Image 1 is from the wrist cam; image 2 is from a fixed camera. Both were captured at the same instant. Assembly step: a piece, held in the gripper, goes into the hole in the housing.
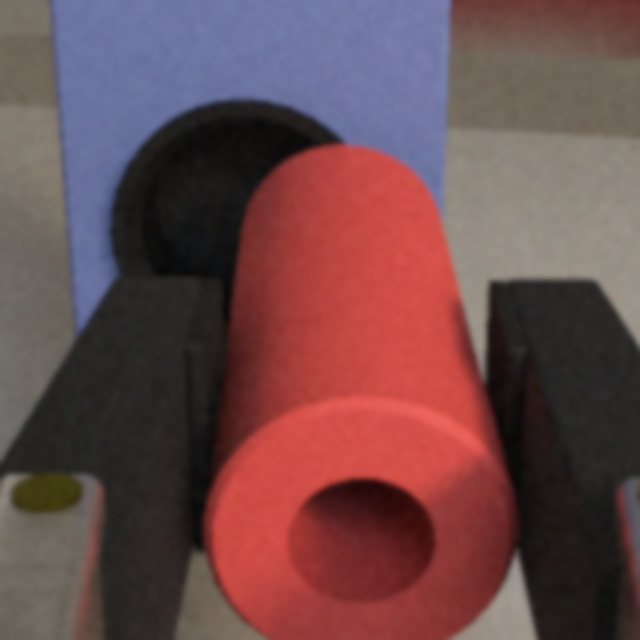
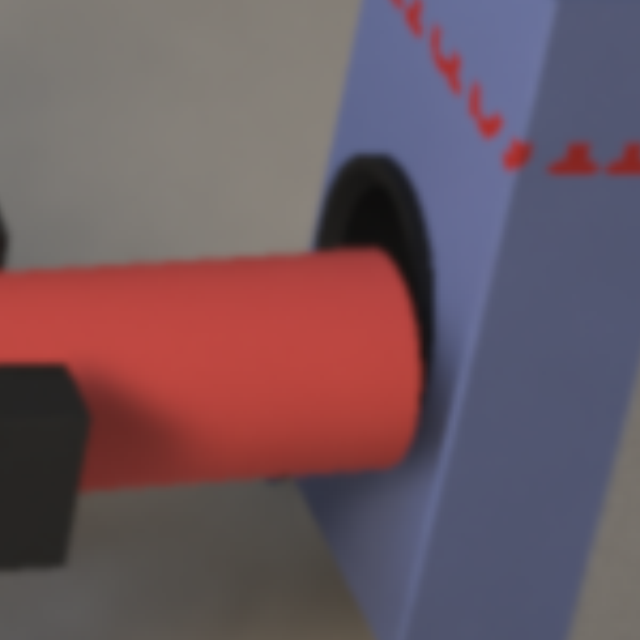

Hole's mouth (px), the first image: x=245, y=236
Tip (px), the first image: x=342, y=242
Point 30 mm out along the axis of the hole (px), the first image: x=227, y=317
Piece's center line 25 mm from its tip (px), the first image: x=347, y=317
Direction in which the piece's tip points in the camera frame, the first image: [-0.02, -0.42, 0.91]
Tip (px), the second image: x=377, y=358
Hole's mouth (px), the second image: x=363, y=299
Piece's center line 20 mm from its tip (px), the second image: x=216, y=369
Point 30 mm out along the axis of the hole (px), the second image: x=126, y=303
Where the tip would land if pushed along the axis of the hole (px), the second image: x=397, y=357
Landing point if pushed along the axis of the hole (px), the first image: x=342, y=236
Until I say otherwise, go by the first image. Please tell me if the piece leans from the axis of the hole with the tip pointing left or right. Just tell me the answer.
Left
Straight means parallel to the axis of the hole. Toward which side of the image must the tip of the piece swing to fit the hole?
Right
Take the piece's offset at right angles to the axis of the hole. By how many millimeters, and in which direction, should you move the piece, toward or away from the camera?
1.6 mm away from the camera
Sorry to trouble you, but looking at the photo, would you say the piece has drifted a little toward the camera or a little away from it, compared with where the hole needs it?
toward
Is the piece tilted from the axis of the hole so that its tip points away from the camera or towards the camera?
Towards
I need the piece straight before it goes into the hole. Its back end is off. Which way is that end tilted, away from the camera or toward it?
Away from the camera.
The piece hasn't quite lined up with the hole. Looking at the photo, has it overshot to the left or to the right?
It has overshot to the right.
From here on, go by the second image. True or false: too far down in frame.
True
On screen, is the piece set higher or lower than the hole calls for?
lower
